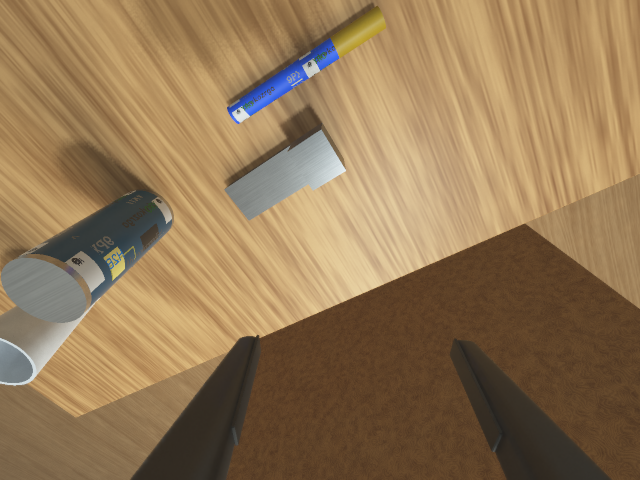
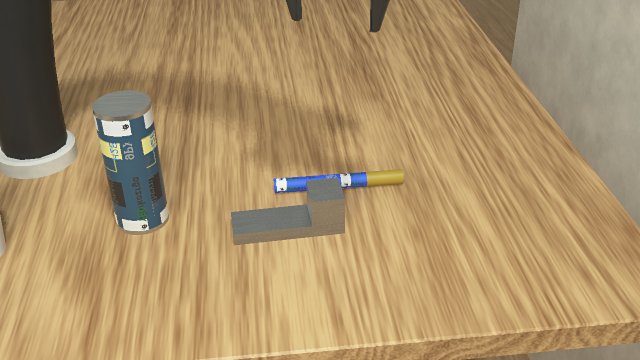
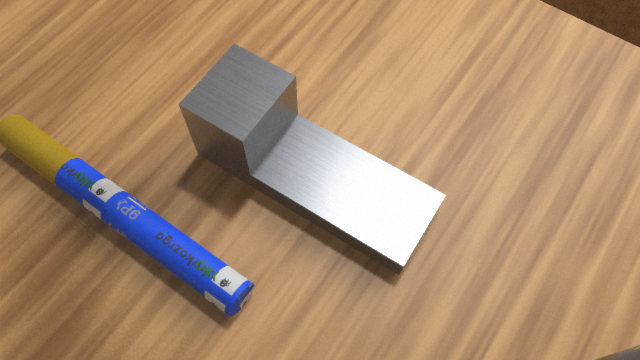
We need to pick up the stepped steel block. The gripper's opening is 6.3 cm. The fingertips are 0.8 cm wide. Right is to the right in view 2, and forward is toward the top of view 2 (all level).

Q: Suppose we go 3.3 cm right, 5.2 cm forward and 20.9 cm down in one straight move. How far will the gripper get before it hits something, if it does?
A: All the way
